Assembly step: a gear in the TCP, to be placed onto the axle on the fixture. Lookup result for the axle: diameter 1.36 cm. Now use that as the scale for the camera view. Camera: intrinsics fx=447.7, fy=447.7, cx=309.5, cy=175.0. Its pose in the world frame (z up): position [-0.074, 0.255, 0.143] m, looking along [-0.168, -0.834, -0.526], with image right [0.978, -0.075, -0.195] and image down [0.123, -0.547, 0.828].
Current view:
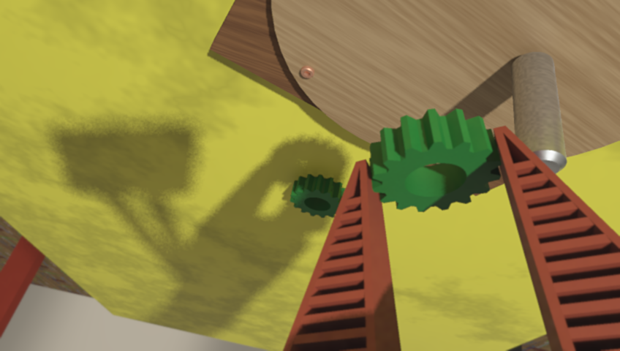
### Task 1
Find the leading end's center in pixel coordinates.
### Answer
x=429, y=149
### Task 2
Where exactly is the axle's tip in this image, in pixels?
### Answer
x=541, y=169
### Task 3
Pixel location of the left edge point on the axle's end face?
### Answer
x=524, y=169
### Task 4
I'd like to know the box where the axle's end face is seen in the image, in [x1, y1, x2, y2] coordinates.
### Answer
[524, 159, 559, 177]
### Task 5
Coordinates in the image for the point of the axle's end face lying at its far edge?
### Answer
x=540, y=177
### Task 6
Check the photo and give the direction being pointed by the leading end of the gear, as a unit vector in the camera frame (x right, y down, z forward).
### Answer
[0.00, -0.83, 0.56]
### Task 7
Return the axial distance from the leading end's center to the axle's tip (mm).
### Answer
5 mm
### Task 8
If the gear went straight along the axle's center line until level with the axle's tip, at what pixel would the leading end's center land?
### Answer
x=430, y=136
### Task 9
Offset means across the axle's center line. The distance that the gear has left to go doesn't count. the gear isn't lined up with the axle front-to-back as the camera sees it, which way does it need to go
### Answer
back, away from the camera
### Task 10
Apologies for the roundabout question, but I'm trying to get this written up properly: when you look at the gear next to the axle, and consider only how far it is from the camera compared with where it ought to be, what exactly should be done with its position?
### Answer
Move it farther from the camera
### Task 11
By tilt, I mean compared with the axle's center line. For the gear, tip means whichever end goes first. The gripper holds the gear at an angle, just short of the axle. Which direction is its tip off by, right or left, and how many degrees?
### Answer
Left, 11 degrees
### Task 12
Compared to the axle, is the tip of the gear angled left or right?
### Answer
Left.
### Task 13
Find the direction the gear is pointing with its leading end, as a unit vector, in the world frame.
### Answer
[-0.20, -0.02, -0.98]
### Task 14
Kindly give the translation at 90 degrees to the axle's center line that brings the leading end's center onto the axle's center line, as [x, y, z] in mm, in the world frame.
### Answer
[34.3, -9.7, 0.0]
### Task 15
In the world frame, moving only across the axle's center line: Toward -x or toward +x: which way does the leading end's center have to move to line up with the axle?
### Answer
+x
